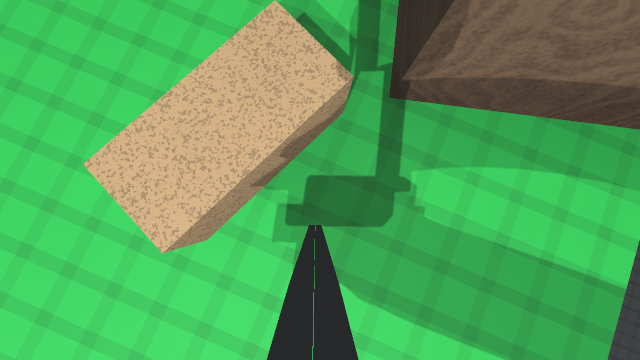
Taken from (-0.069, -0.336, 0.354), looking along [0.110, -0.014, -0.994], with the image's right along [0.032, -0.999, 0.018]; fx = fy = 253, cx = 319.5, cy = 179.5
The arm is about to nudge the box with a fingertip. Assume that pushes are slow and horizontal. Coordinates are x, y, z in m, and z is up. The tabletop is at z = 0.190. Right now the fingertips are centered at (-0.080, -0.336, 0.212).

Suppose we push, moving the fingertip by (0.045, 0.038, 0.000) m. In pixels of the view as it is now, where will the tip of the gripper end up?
(250, 147)

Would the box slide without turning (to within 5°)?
Yes.
